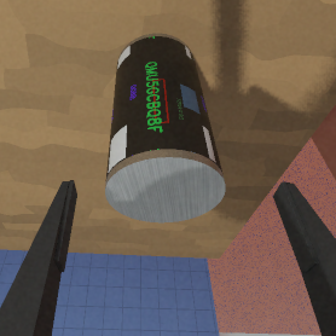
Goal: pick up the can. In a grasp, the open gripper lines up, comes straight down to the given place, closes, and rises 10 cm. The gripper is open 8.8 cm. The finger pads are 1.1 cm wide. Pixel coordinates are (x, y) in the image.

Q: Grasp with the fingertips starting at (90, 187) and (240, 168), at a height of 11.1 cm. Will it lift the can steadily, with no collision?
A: Yes
